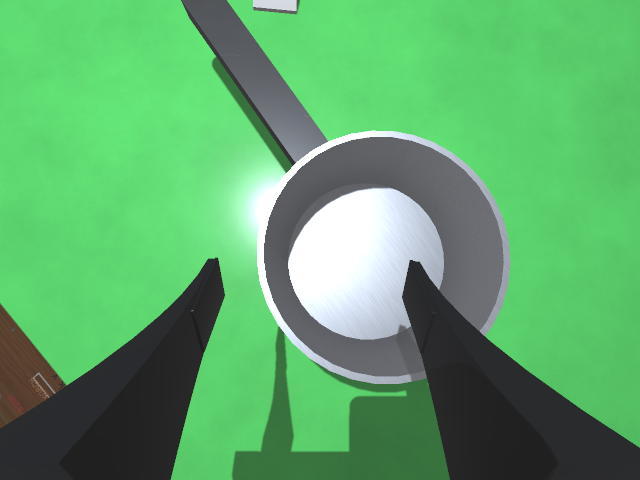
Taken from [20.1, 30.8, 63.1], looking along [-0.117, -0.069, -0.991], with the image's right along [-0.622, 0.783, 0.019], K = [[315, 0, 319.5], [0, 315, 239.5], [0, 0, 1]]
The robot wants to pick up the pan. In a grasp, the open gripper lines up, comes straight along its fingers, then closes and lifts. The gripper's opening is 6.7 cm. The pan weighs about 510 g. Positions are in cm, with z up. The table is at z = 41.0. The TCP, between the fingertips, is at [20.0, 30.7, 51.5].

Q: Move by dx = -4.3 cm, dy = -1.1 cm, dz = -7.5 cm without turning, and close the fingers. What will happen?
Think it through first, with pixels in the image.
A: Open fingertips: [288, 212] and [396, 214]
Their height above the table: 3.0 cm
Way in: a finger hits the pan at [268, 281].
Answer: A finger hits the pan on the way in.

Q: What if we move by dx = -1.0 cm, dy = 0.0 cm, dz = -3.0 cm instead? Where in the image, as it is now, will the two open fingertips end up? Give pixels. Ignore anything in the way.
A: [255, 260] and [400, 262]

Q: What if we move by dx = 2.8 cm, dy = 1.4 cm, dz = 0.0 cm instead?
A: [199, 365] and [389, 366]
